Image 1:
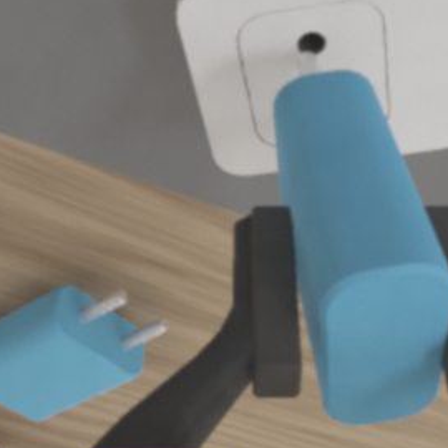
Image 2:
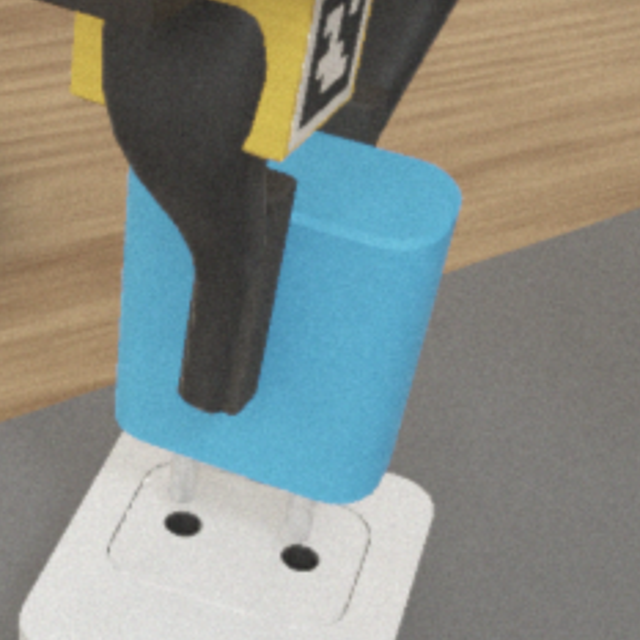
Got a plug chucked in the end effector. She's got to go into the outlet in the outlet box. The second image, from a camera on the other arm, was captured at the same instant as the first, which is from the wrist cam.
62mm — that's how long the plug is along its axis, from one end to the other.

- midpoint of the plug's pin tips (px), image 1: [307, 95]
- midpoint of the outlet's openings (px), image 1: [316, 79]
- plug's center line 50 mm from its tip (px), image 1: [365, 290]
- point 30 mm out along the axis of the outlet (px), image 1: [333, 181]
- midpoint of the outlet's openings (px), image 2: [241, 540]
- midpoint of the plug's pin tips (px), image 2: [237, 515]
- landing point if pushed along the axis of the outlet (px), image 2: [235, 528]
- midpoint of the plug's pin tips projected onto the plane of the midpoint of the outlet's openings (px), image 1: [306, 87]
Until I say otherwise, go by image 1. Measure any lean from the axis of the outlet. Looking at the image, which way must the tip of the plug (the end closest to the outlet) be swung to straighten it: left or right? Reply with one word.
right
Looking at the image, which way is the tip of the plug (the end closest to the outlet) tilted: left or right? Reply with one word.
left
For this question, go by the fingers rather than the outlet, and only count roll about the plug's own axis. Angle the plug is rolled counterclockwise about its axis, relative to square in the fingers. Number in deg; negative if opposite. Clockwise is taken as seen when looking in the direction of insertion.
5
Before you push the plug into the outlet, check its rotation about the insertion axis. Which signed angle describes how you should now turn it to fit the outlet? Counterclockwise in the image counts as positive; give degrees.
+4°
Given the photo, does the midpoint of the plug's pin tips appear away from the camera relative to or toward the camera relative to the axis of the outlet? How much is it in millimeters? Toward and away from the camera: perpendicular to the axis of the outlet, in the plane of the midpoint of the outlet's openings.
away, 2 mm
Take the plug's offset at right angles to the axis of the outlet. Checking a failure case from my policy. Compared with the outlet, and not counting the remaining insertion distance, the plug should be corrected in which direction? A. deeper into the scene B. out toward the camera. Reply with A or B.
B
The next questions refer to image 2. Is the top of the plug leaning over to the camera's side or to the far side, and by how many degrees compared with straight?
To the camera's side, 5 degrees.
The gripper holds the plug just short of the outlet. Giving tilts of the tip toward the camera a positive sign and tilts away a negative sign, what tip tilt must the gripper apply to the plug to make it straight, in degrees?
+5°
